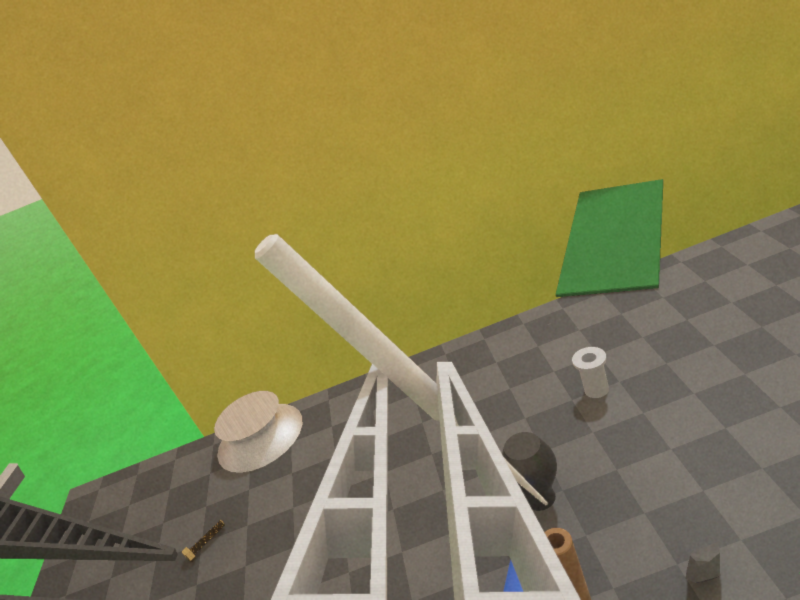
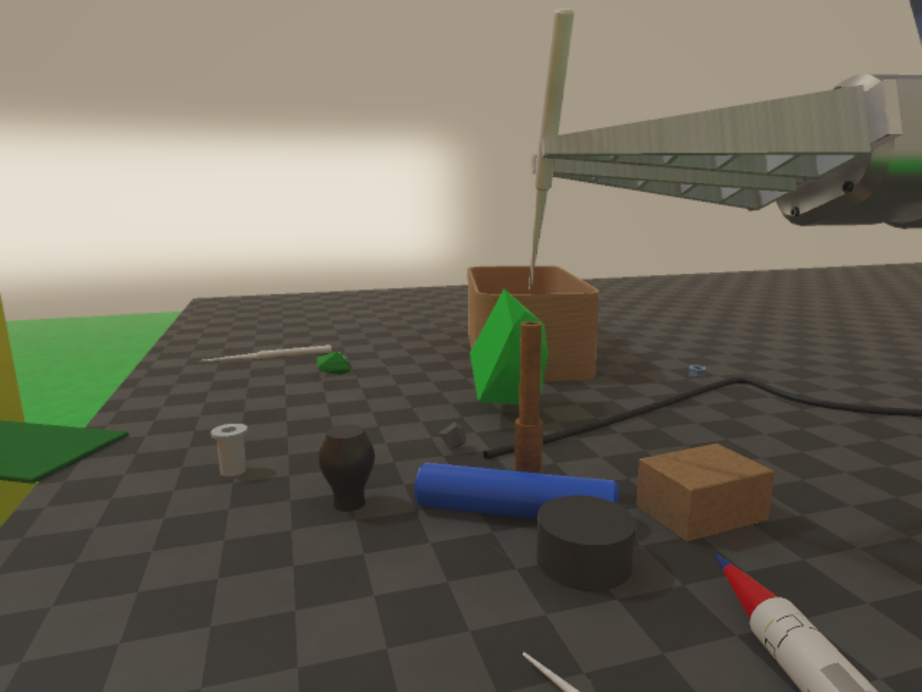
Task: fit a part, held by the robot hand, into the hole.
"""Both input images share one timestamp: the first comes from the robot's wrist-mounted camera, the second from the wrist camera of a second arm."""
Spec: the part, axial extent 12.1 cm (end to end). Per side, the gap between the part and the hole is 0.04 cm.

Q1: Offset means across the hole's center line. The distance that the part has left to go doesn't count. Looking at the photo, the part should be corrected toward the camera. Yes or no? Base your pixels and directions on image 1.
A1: Yes
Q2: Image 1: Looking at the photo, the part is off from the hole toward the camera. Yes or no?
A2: No
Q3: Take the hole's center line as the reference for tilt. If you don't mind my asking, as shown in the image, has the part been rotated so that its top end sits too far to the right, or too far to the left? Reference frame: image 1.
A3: Its top end sits 21° too far to the left.
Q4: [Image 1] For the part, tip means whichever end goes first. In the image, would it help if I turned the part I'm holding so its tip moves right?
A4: No
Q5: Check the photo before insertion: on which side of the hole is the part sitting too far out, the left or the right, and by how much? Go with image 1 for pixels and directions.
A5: The right, 1.0 mm
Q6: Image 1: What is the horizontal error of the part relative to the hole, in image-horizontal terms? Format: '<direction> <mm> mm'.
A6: right 1.0 mm
